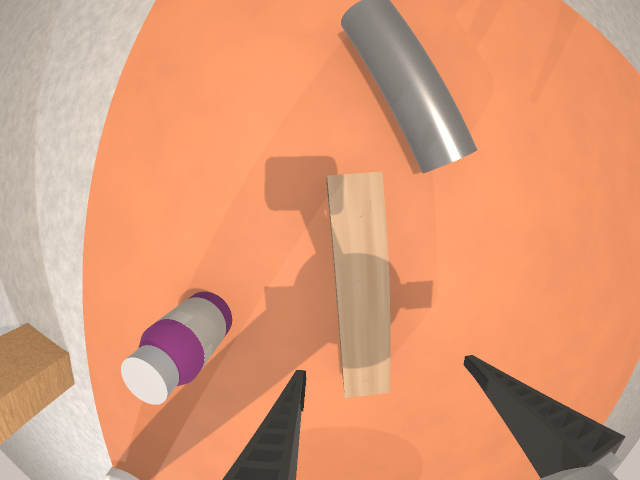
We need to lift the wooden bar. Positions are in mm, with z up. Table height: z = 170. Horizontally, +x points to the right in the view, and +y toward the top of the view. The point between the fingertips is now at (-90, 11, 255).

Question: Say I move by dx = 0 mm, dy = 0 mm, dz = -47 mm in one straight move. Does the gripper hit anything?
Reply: No.

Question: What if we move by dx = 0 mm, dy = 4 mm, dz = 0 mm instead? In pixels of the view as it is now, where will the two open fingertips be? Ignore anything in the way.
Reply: (305, 366) and (465, 352)

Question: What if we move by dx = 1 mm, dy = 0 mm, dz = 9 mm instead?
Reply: (308, 387) and (475, 370)

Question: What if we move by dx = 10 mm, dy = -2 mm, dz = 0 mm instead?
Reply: (329, 379) and (480, 361)

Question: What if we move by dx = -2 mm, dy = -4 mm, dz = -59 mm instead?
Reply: (308, 328) and (421, 321)

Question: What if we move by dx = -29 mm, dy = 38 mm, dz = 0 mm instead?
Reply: (232, 291) and (414, 286)

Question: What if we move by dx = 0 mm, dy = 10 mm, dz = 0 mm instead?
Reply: (305, 355) and (467, 341)

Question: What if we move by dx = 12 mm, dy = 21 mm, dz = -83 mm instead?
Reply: (329, 279) and (430, 274)
